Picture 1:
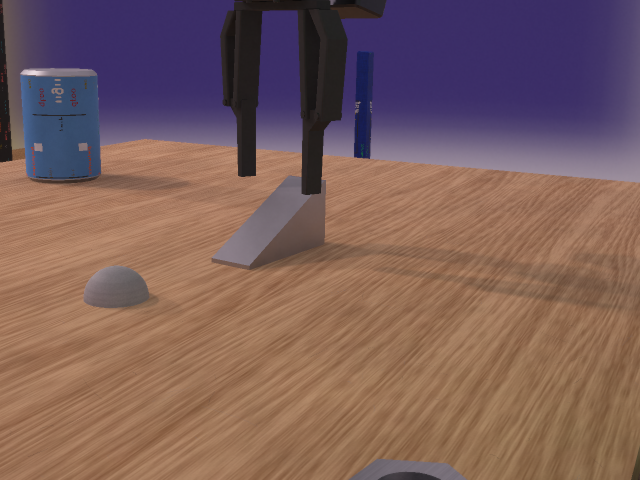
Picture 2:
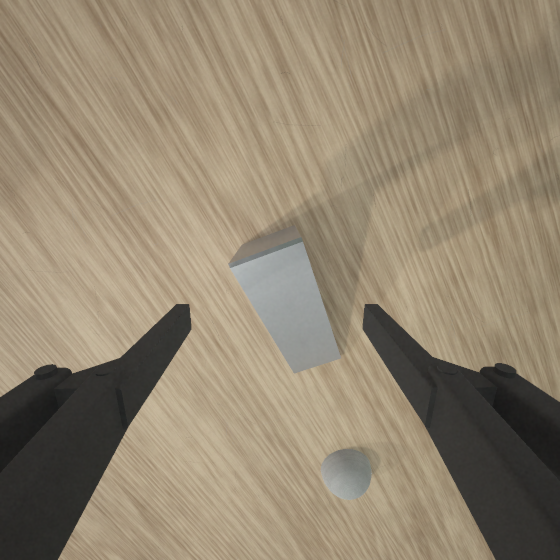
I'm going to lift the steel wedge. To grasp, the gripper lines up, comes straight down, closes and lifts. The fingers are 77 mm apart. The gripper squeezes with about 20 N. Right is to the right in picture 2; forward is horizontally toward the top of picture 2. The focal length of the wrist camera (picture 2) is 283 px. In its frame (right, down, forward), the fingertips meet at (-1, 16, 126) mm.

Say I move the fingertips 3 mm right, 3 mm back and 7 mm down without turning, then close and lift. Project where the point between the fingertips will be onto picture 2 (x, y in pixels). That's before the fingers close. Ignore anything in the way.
(284, 315)

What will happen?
The fingers miss it, and close on air.
